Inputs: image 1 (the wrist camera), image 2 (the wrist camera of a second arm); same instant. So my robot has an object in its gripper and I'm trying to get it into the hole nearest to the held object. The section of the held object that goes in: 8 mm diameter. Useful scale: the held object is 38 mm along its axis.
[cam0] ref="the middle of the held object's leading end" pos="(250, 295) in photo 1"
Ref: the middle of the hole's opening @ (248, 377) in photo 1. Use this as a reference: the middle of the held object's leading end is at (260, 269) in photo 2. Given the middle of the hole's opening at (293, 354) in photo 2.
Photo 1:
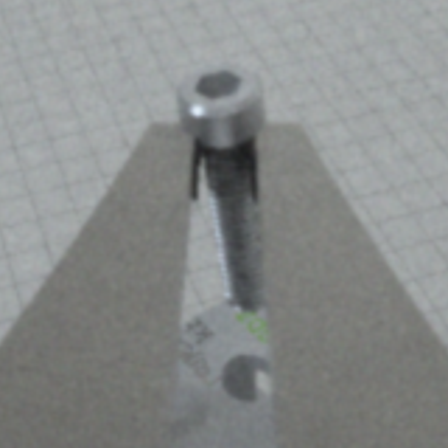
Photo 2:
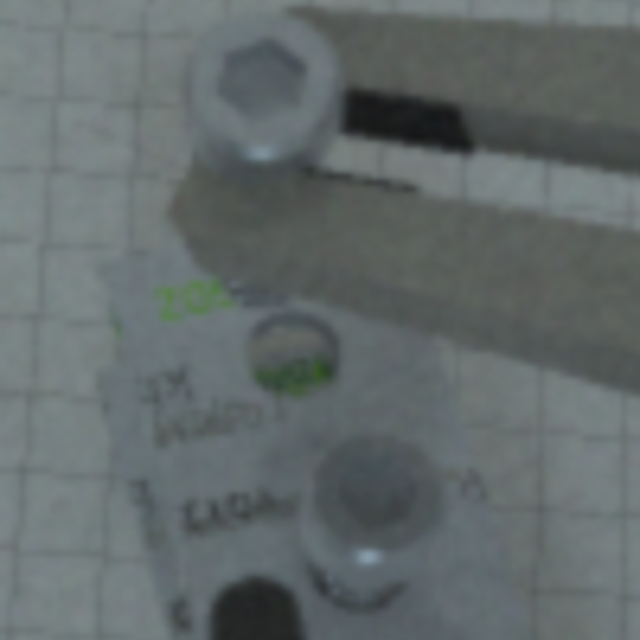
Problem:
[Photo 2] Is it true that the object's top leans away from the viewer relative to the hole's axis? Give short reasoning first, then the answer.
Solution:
Leading end at (260, 269)
30 mm back along its center line: (262, 126)
If it were straight, that would be at (285, 91)
The difference has a component of 36.1 px toward the viewer
At about 11.11 px/mm, that's 36.1 / 11.11 = 3.2 mm
Its top leans asin(3.2 / 30) = 6° that way, so its leading end points away from the viewer
Final answer: No
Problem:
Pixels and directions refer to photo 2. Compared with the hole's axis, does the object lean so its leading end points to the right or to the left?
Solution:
Right
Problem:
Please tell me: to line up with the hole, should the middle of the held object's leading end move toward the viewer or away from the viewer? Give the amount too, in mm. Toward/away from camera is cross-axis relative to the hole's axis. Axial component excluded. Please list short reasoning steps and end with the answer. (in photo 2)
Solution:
Photo 2: leading end at (260, 269), hole at (293, 354)
Photo 1: leading end at (250, 295), hole at (248, 377)
Let g be the gap along the axis, d the offset away from photo 2's camera, and s the offset to the right in photo 2
s ≈ -4.0 mm
In photo 2 it looks 6.8 mm out along the axis: 0.45 g + 0.89 d + 0.01 s = 6.8
In photo 1 it looks 11.4 mm out along the axis: 0.67 g + 0.22 d - 0.71 s = 11.4
Solving: g = 12.3 mm, d = 1.5 mm
Final answer: Toward, 1.5 mm
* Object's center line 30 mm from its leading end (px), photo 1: (225, 133)
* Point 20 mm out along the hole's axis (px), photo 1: (248, 277)
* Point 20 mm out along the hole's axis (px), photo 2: (310, 249)
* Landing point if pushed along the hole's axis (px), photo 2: (252, 333)
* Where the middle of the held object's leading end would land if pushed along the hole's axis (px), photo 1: (250, 355)
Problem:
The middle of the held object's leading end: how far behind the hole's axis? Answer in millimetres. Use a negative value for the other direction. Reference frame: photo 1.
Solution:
4.2
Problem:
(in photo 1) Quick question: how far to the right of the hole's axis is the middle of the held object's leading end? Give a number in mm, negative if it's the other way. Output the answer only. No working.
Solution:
0.3
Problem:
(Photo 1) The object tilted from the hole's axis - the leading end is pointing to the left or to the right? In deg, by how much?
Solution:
Right, 7 deg
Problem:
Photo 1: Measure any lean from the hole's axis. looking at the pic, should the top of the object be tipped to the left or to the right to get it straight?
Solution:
right
